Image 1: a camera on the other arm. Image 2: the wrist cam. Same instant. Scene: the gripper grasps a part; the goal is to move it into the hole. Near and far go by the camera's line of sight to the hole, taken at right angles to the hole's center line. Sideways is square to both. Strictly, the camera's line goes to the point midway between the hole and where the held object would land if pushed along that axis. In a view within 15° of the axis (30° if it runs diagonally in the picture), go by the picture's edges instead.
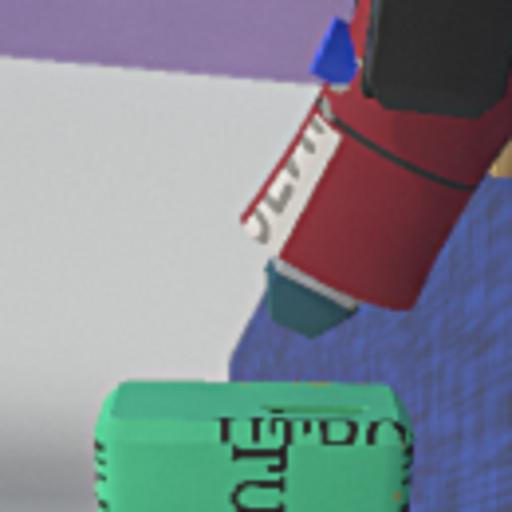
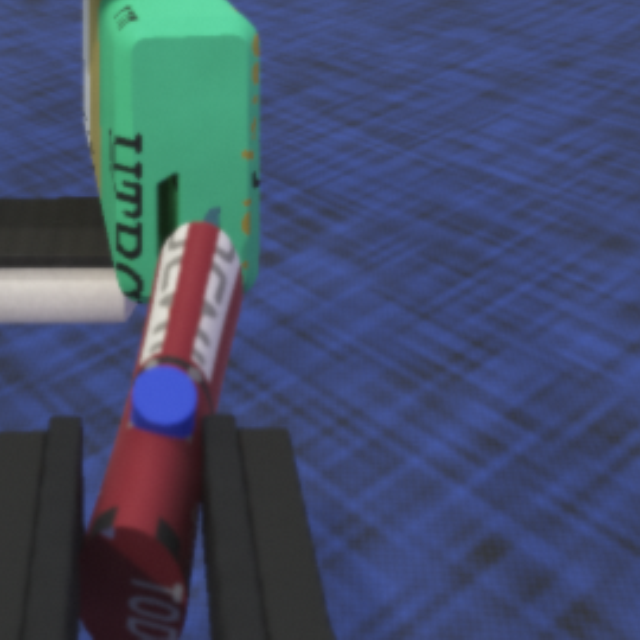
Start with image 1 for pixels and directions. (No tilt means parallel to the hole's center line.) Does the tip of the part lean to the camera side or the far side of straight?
It leans to the far side, by 20.2°.

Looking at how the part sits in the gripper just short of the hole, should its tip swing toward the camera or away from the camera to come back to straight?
Its tip should swing 20.2° toward the camera.

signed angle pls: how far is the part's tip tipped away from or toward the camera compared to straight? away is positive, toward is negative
+20.2°

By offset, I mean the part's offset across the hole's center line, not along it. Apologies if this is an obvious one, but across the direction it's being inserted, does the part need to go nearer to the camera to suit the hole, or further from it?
nearer

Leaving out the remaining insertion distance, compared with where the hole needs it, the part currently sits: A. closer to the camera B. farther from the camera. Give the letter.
B

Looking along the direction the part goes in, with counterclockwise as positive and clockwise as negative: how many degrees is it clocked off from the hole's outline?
-4.3°

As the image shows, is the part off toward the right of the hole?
No

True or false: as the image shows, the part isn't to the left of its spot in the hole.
False

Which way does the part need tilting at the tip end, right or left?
Right
